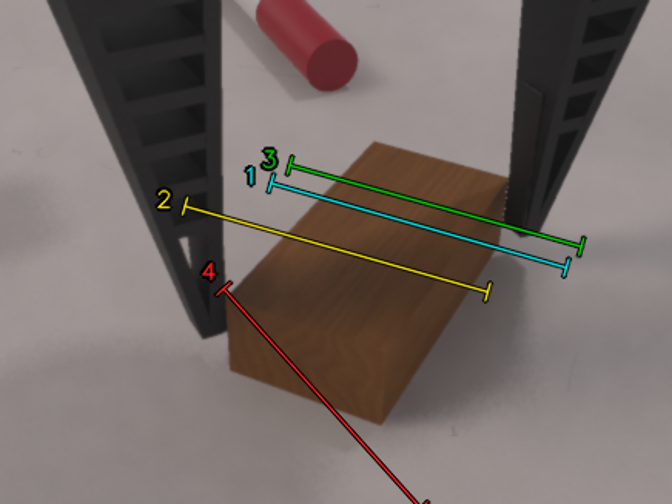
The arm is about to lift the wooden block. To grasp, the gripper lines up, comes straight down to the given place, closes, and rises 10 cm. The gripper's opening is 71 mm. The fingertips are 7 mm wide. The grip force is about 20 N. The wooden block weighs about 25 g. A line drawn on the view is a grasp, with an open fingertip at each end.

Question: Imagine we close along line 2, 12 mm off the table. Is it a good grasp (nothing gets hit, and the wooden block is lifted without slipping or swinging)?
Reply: Yes.
